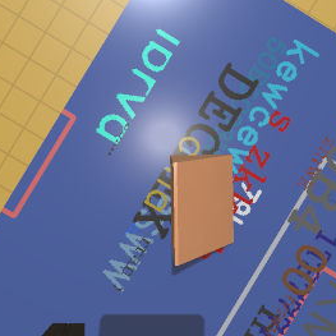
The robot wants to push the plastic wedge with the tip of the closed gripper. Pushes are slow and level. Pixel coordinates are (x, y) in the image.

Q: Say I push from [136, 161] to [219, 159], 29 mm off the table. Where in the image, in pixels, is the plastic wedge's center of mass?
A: [194, 203]

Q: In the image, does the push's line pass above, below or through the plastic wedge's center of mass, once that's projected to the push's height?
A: Above it

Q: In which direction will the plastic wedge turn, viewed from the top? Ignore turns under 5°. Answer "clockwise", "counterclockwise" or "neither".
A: clockwise
